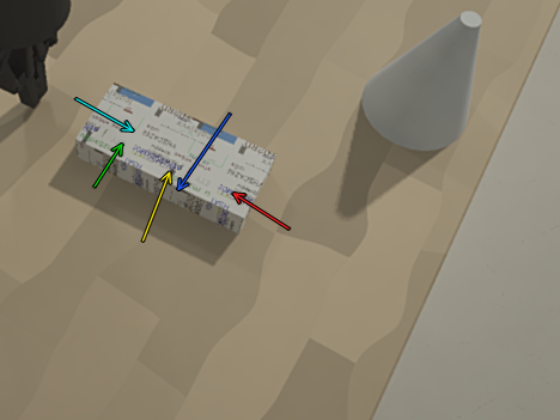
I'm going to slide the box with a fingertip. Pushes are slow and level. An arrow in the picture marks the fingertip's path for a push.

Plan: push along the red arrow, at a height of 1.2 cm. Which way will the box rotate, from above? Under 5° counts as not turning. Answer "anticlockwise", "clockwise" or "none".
none
